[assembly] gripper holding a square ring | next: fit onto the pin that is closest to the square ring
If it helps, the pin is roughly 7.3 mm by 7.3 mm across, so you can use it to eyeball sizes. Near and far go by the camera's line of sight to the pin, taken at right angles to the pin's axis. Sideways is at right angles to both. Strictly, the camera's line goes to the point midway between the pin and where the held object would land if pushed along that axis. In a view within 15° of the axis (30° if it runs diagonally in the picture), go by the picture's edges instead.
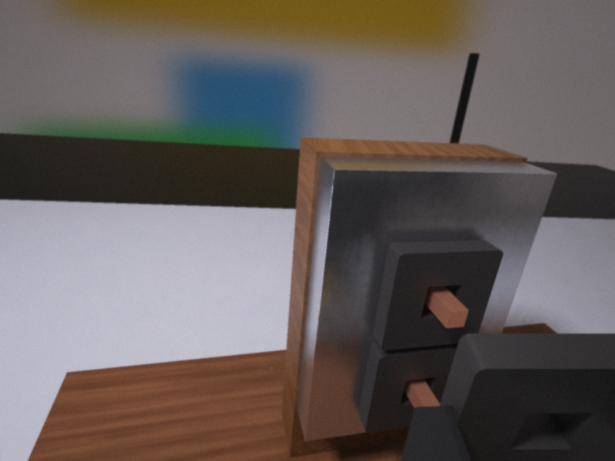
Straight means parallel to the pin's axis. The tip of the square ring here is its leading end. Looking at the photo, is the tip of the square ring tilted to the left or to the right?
To the right.
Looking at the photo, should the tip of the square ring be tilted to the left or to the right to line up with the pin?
To the left.
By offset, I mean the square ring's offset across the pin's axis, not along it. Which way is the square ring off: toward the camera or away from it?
Toward the camera, 13.8 mm.
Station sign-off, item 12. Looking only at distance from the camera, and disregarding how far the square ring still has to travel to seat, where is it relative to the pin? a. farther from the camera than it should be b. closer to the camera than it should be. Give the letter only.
b
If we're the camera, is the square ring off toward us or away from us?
toward us
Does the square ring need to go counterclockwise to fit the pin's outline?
No
